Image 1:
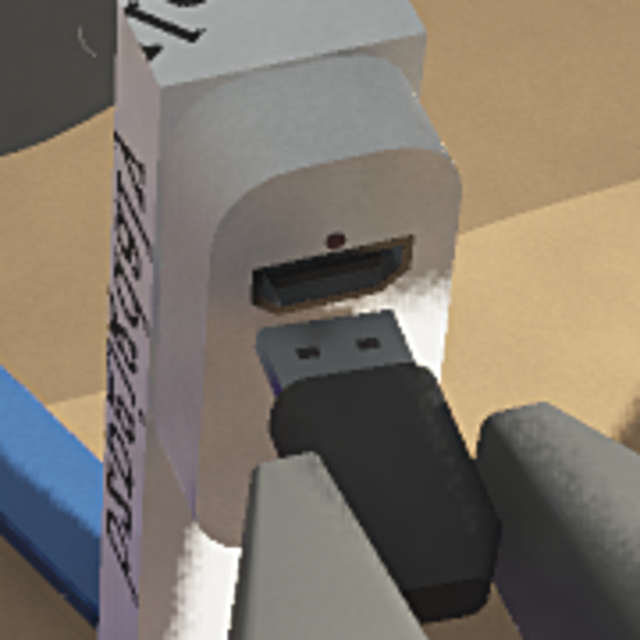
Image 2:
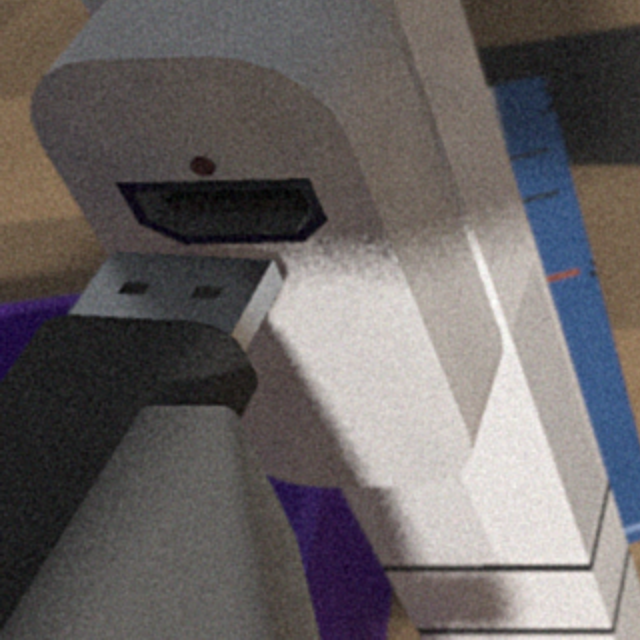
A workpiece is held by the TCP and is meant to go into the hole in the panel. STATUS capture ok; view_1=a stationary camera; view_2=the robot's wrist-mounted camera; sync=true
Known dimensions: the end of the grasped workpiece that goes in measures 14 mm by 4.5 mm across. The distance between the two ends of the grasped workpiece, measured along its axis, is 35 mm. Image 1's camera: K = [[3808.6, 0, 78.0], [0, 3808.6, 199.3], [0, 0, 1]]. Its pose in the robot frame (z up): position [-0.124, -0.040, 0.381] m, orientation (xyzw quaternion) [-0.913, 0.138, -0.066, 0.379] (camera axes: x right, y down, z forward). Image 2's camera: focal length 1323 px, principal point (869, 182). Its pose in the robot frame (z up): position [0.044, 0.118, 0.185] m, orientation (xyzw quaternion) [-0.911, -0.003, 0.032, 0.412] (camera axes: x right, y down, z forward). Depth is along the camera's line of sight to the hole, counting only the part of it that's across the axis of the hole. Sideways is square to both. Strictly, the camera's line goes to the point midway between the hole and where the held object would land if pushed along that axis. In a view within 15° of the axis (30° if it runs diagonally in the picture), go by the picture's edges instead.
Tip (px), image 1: (322, 332)
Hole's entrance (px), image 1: (331, 278)
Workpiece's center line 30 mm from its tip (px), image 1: (419, 564)
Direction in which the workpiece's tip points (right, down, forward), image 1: [-0.26, -0.70, 0.67]
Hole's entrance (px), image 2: (228, 212)
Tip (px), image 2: (203, 271)
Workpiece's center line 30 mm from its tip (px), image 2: (10, 587)
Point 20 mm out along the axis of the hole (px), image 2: (122, 394)
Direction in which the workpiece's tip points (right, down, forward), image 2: [0.07, -0.68, 0.73]
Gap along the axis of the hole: 4 mm
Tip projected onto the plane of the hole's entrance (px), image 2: (220, 242)
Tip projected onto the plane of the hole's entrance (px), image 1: (309, 306)
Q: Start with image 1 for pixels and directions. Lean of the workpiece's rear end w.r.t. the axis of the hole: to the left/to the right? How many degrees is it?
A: Left, 2.7°
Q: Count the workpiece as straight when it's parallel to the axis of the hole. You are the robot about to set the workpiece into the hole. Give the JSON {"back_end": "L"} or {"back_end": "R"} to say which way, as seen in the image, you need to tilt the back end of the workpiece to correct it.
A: {"back_end": "R"}
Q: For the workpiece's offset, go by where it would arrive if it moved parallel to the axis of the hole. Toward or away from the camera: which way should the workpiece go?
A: Toward the camera
